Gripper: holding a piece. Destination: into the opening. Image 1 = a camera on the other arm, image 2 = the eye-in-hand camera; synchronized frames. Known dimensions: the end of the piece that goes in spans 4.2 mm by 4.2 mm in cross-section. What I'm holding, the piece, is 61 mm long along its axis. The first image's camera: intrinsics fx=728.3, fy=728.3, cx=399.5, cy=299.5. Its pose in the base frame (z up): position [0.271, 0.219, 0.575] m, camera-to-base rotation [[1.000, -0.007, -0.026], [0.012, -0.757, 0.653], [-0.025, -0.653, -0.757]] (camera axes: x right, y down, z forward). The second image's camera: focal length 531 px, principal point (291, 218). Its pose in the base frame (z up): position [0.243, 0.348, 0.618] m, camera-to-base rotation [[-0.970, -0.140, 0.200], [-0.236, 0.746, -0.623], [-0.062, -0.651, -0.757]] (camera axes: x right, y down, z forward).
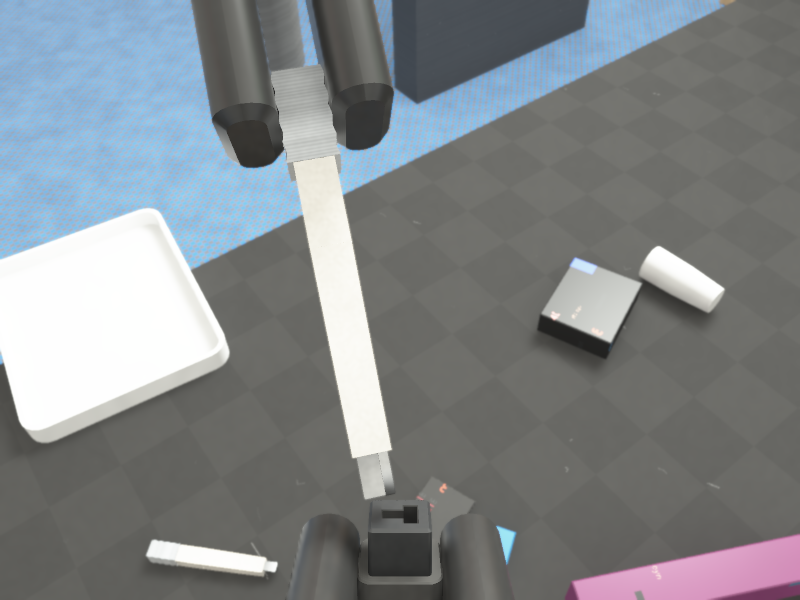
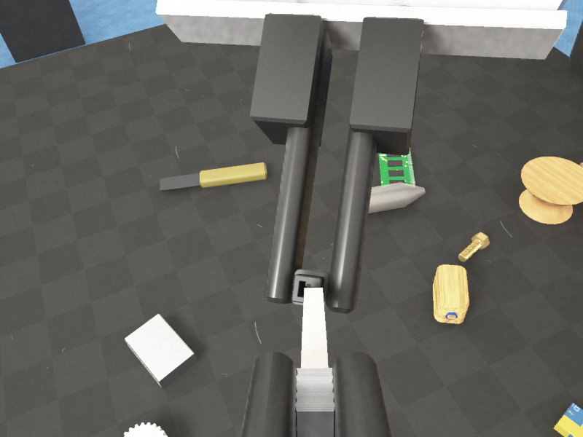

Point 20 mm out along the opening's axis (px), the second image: (293, 294)

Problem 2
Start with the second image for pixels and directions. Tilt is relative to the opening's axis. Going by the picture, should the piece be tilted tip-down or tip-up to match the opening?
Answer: tip-down

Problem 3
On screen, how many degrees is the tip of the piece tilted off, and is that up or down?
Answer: 22°, up
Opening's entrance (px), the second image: (306, 289)

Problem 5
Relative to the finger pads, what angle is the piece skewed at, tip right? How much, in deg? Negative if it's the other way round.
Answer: 0
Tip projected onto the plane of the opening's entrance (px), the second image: (315, 289)
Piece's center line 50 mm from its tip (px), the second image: (314, 392)
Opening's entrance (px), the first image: (400, 513)
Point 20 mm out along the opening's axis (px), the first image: (400, 373)

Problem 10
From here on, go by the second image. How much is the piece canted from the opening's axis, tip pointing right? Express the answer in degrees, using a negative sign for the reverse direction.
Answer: -9

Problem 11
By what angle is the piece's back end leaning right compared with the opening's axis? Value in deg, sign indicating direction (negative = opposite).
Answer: 9

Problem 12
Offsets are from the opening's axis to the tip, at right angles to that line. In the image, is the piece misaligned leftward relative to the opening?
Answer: No

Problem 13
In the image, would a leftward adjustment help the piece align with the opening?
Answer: Yes
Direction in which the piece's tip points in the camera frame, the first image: [0.20, 0.97, -0.15]
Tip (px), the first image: (379, 495)
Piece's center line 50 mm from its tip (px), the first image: (311, 148)
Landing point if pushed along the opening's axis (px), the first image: (379, 515)

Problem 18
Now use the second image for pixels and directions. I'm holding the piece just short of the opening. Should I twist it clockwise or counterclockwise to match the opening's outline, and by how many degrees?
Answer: Clockwise, 6 degrees.

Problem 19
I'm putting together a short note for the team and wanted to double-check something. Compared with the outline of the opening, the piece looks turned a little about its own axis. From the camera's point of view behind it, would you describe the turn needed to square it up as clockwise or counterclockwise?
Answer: Clockwise
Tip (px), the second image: (313, 289)
